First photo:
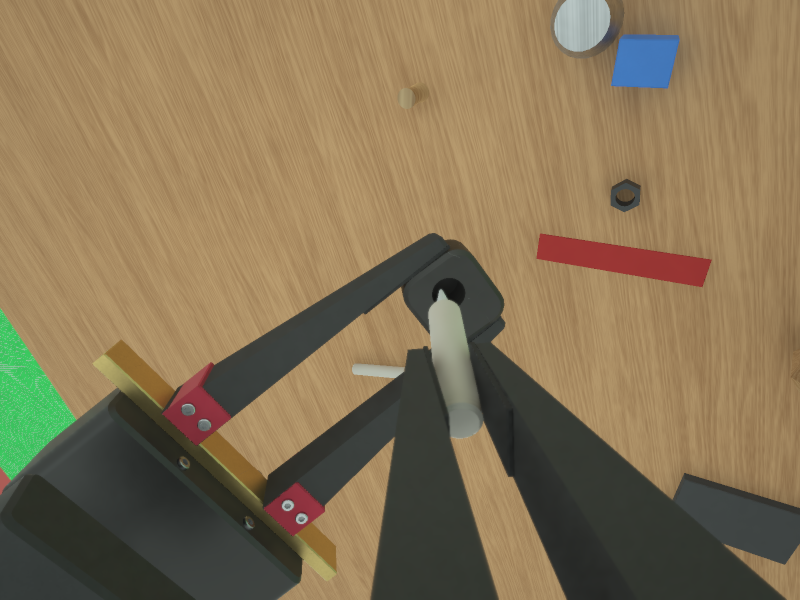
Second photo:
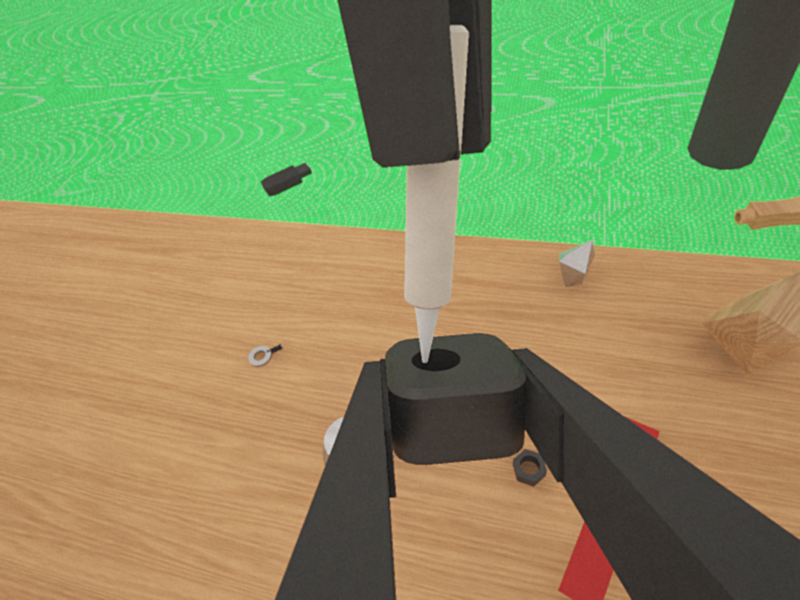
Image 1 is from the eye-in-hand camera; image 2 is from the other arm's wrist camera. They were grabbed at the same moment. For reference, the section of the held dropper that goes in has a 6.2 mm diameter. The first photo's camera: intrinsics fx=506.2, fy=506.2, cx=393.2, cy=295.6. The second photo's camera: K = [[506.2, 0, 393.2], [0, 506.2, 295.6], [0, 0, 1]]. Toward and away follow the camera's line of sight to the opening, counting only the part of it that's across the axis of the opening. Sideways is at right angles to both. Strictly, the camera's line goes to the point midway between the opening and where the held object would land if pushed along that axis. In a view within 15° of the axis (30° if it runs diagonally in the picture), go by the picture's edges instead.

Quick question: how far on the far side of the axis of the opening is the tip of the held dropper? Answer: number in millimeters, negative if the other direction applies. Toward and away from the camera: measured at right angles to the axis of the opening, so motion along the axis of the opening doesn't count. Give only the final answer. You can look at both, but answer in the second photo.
-1.8
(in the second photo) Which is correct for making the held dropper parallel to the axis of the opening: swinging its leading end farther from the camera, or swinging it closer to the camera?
closer
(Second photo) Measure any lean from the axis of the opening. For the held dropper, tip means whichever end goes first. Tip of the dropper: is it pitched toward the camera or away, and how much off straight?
Away, 8°
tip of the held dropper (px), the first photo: (441,290)
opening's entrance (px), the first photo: (448,294)
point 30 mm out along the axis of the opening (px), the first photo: (463,323)
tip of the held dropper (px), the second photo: (424,361)
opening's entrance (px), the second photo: (435,359)
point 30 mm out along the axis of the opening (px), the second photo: (430,241)
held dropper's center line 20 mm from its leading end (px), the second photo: (428,288)
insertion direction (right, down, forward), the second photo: [0.07, 0.94, 0.34]
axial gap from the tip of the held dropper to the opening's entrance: 0.5 mm
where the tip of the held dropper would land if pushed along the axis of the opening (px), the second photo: (425,363)
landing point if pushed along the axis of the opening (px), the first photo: (440,290)
